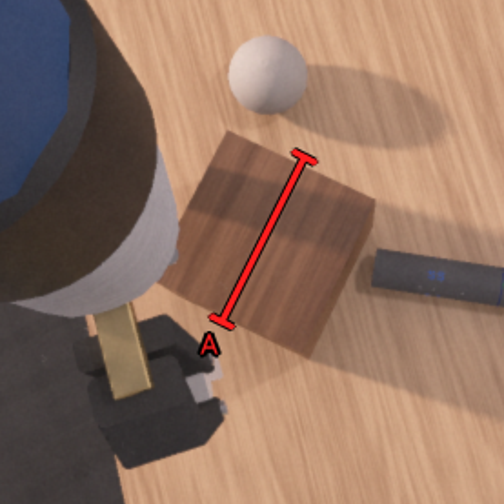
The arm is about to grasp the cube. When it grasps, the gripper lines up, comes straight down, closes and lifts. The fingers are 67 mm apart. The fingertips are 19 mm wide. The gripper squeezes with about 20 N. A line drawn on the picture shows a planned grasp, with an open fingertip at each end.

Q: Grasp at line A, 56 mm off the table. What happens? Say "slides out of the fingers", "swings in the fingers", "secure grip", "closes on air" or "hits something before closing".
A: secure grip
